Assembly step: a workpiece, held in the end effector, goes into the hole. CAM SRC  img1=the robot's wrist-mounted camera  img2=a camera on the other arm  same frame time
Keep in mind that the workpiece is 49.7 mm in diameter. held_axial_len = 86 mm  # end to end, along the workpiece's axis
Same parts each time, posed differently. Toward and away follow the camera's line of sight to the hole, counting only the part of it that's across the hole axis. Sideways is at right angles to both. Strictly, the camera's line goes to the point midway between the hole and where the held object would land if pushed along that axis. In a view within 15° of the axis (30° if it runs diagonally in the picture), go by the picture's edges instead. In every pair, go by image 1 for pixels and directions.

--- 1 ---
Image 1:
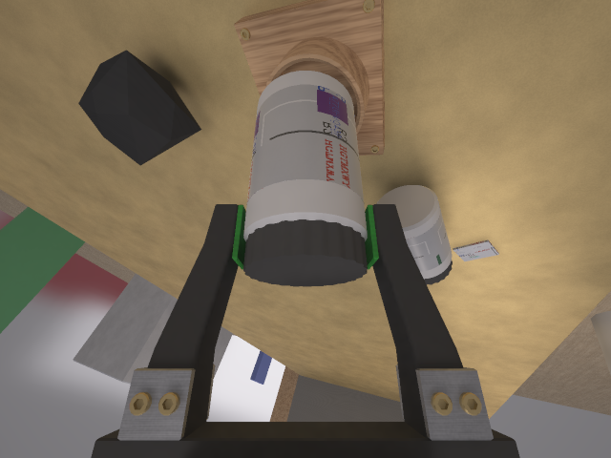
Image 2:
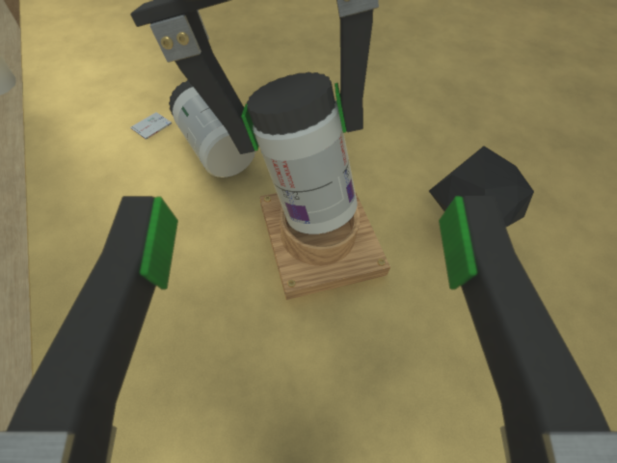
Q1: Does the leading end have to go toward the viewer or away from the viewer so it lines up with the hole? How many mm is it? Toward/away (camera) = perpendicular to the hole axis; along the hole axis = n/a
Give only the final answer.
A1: away, 6.2 mm
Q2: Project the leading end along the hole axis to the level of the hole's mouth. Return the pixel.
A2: [312, 99]

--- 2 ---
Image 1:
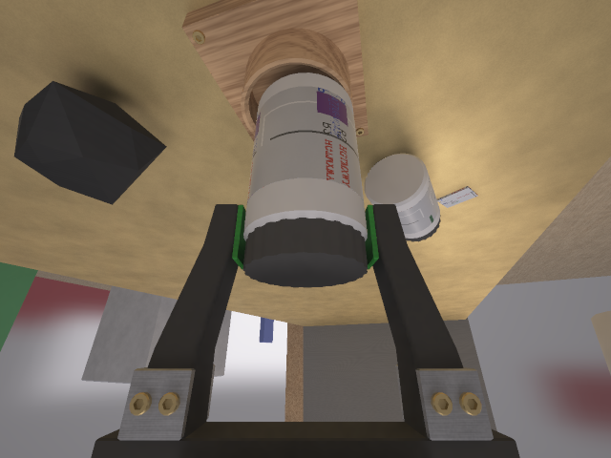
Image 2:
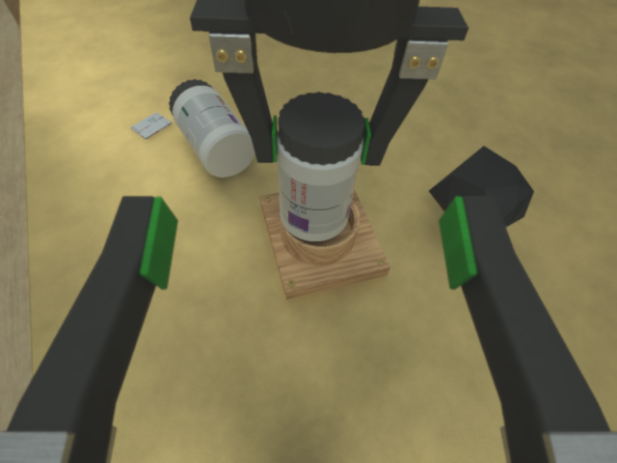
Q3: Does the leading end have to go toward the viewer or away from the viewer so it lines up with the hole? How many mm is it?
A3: away, 0.3 mm
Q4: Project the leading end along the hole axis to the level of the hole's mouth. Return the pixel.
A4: [305, 114]

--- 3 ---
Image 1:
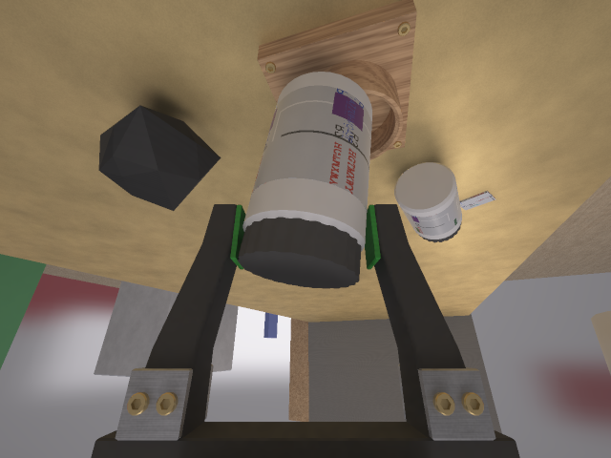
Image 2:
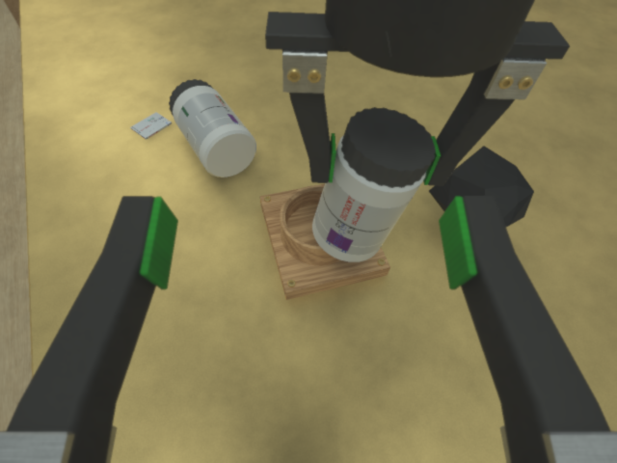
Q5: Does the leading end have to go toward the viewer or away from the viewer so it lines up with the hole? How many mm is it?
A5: away, 21.8 mm
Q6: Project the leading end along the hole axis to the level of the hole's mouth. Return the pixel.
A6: [323, 107]

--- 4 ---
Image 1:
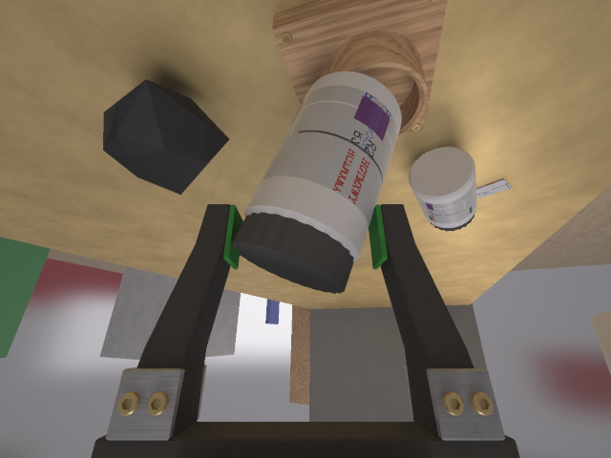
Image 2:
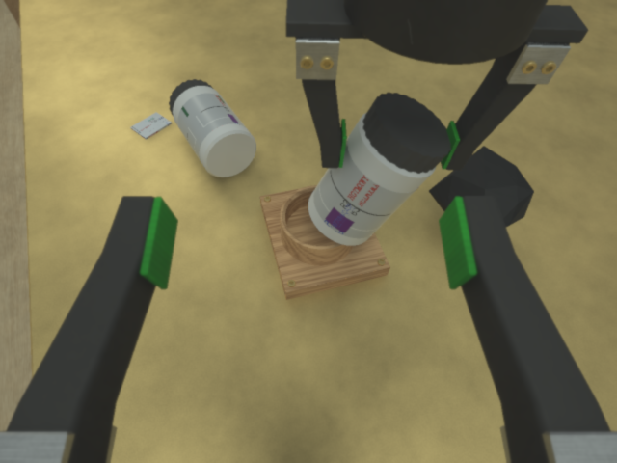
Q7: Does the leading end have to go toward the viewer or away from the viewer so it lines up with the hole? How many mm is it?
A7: away, 12.8 mm
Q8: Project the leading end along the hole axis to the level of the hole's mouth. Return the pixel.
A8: [350, 98]

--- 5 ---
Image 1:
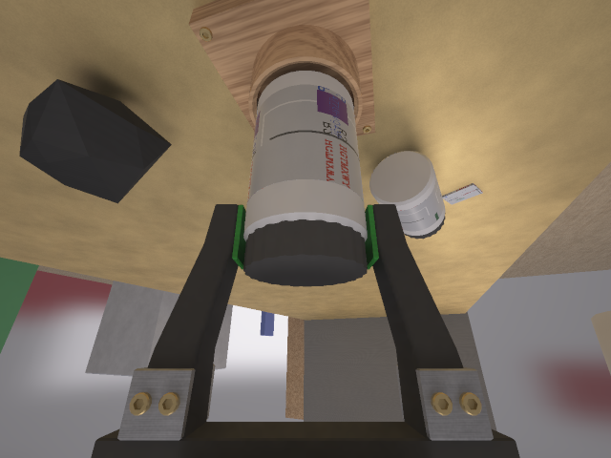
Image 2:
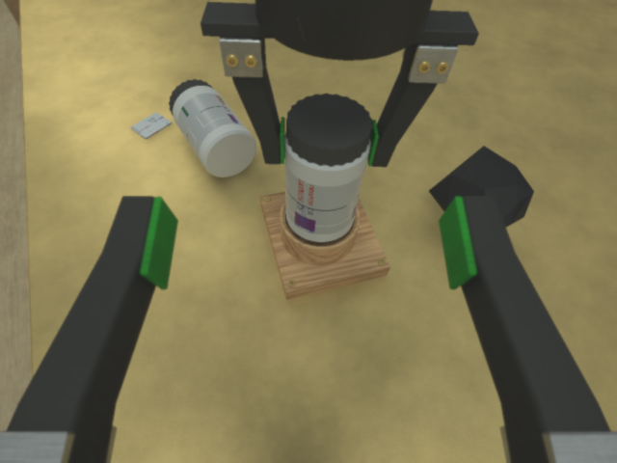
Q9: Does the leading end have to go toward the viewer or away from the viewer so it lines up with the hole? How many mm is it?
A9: 0.0 mm
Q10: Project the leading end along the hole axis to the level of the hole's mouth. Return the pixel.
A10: [305, 113]

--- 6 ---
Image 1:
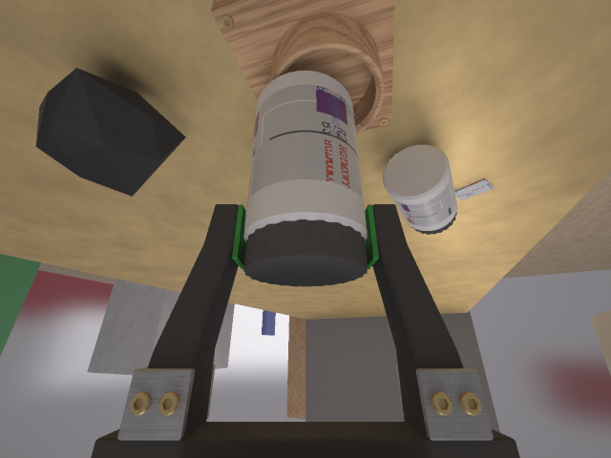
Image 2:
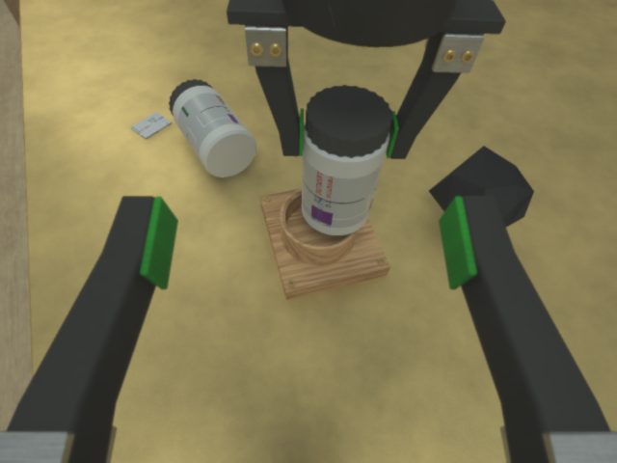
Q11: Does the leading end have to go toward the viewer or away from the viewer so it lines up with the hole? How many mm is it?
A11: toward, 2.7 mm
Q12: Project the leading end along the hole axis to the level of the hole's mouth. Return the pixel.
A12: [304, 108]
